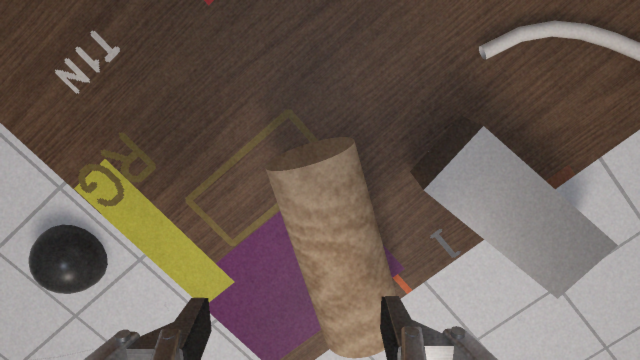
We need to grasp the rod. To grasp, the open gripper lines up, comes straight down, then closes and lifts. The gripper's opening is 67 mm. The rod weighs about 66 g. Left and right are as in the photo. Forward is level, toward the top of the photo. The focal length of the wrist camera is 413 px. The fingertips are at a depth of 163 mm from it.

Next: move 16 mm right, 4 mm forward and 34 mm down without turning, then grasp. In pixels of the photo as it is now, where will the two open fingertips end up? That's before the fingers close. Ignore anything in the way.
(261, 263) and (404, 261)

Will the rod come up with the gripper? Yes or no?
Yes

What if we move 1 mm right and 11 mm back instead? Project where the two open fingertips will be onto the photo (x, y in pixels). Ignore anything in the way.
(214, 337) and (381, 336)
